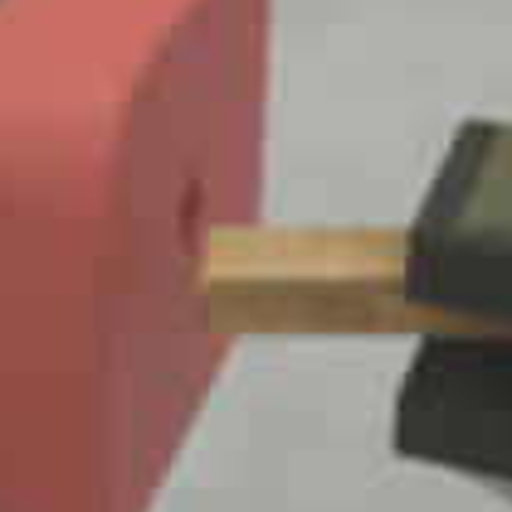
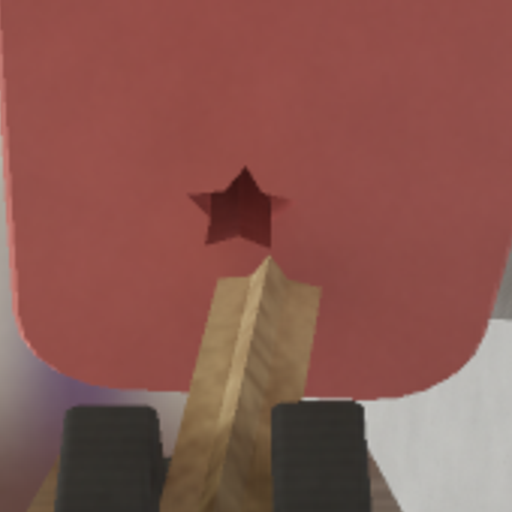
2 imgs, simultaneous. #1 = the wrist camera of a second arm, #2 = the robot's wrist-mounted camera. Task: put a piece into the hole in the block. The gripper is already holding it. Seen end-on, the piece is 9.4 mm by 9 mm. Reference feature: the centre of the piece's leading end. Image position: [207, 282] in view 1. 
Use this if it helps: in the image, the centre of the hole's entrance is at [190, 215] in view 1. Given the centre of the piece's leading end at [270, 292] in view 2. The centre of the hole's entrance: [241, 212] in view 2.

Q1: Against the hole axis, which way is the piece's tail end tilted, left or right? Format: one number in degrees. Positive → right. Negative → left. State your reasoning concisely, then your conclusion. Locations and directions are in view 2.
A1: Tip at [270, 292]
20 mm back along its center line: [235, 457]
If it were straight, that would be at [276, 463]
The difference has a component of 40.6 px left
At about 12.45 px/mm, that's 40.6 / 12.45 = 3.3 mm
Its tail end leans asin(3.3 / 20) = 9° that way, so its tip points right
=> -9
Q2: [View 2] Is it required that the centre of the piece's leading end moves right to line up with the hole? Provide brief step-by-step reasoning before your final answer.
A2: Tip at [270, 292], hole at [241, 212]
Gap along the axis ≈ 3.4 mm
Pushed straight in, it lands at [269, 267]
Its miss has a component of 27.2 px right
Scale that way ≈ 10.92 px/mm
Offset = 27.2 / 10.92 = 2.5 mm
=> No
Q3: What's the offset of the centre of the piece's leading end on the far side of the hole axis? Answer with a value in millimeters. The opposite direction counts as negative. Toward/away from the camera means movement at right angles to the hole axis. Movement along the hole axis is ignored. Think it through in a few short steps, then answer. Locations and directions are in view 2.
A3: View 2: tip at [270, 292], hole at [241, 212]
View 1: tip at [207, 282], hole at [190, 215]
Let g be the gap along the axis, d the offset away from view 2's camera, and s the offset to the right in view 2
s ≈ 2.5 mm
In view 2 it looks 7.3 mm out along the axis: 0.64 g + 0.77 d - 0.01 s = 7.3
In view 1 it looks 2.3 mm out along the axis: 0.97 g - 0.19 d + 0.12 s = 2.3
Solving: g = 3.4 mm, d = 6.7 mm
=> 6.7
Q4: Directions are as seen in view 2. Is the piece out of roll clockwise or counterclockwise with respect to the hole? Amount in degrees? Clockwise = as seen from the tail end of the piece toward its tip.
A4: 5 degrees counterclockwise
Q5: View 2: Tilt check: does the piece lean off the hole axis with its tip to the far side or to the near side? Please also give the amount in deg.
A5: 1 degree to the far side
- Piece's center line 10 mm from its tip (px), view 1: [318, 282]
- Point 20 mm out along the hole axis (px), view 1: [407, 247]
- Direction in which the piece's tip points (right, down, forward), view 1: [-0.94, -0.03, 0.34]
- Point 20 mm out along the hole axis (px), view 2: [242, 375]
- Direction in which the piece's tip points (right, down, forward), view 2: [0.14, -0.67, 0.73]
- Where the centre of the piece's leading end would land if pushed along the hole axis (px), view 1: [170, 277]
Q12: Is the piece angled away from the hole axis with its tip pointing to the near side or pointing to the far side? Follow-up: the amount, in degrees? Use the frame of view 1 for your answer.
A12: 4 degrees to the far side
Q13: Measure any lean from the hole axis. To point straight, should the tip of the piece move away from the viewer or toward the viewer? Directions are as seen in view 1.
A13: toward
